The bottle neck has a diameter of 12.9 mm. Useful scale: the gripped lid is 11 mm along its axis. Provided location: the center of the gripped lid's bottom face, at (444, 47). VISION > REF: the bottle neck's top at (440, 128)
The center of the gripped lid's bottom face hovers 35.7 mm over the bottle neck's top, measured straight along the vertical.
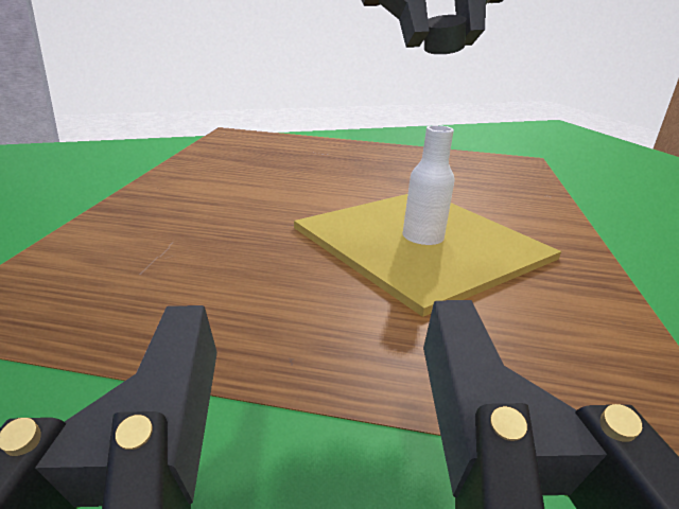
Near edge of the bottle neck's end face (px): (439, 131)
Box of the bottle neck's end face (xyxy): [426, 125, 453, 131]
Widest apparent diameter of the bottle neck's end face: 27 px
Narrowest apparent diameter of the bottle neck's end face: 6 px
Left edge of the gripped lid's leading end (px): (423, 48)
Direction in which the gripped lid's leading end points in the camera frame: [0.14, 0.76, 0.64]
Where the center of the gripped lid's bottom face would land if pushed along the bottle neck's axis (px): (432, 127)
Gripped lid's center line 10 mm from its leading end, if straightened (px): (447, 23)
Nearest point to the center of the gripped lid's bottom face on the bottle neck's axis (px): (452, 48)
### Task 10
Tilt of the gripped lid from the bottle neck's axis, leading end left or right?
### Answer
Right
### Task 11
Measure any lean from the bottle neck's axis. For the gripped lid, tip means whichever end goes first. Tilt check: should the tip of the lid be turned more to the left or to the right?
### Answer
left
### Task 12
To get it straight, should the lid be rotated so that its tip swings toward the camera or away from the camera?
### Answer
Toward the camera
